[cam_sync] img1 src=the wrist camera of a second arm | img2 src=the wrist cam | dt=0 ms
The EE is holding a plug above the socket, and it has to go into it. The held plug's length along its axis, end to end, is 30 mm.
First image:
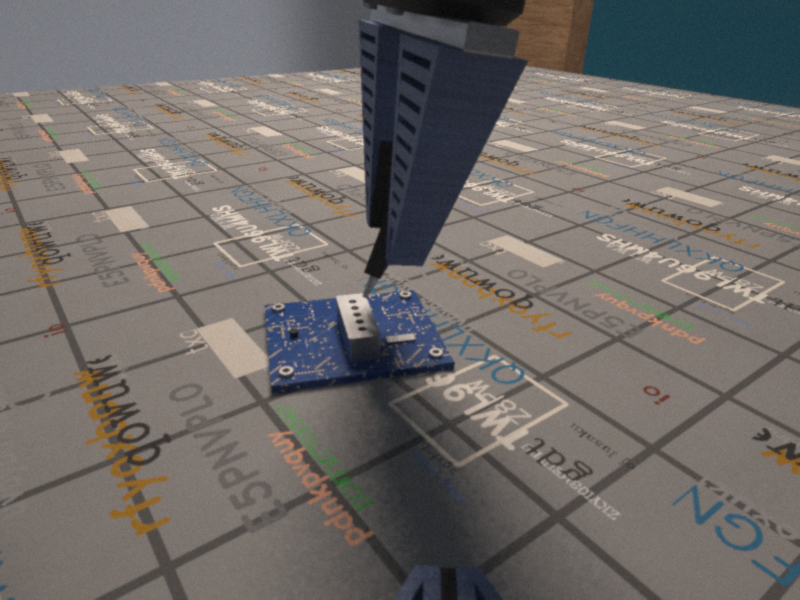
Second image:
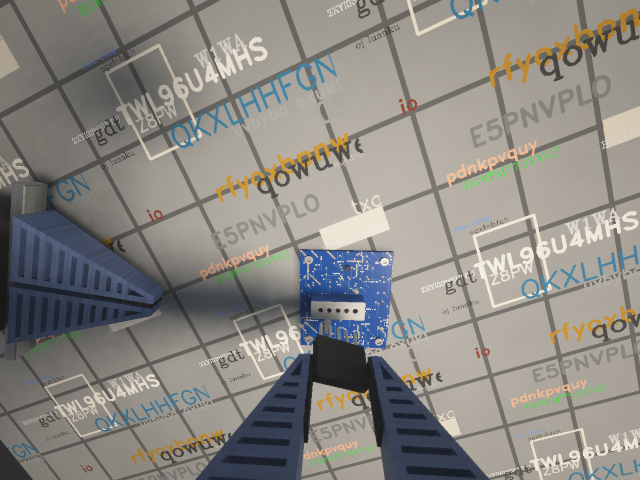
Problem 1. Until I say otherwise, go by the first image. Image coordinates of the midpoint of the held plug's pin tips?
(370, 288)
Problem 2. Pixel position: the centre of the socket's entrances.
(357, 314)
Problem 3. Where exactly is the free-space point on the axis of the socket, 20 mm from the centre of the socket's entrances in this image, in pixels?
(356, 266)
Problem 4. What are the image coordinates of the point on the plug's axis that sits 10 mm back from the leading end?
(379, 264)
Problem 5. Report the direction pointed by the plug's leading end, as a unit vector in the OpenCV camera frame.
[-0.35, 0.87, 0.34]
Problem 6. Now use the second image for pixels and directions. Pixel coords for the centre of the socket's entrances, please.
(337, 310)
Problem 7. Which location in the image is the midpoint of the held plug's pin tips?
(337, 328)
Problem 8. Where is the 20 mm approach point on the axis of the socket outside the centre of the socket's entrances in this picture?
(338, 330)
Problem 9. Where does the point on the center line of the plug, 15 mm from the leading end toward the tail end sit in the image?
(339, 354)
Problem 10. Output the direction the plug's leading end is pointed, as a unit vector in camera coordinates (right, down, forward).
[0.00, -0.55, 0.84]
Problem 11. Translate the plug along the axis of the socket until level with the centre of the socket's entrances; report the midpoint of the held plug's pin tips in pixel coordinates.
(337, 318)
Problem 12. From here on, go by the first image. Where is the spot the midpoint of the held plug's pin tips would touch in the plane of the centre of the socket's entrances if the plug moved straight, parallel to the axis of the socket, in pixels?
(370, 313)
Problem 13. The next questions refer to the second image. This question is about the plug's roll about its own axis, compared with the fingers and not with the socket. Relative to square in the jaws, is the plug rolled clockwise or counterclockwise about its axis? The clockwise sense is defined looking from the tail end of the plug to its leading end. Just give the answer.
Clockwise
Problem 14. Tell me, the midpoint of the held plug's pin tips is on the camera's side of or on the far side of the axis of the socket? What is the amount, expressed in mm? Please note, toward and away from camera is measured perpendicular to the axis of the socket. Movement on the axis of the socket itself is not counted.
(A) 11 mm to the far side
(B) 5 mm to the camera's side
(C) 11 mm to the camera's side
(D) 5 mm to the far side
D
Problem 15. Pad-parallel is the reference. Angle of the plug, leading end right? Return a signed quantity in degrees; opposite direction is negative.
-2
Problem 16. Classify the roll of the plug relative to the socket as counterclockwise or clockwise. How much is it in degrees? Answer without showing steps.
24 degrees clockwise
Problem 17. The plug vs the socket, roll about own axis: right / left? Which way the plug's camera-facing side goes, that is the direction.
Right
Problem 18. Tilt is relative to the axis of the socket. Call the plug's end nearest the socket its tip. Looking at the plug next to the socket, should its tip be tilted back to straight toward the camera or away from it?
Its tip should be tilted back away from the camera.
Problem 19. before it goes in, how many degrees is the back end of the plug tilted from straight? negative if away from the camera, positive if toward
-21°
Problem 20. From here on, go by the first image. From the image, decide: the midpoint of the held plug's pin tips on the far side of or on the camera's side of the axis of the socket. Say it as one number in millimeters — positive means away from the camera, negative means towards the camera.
1
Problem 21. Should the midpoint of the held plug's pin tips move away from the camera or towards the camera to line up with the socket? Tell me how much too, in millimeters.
1 mm towards
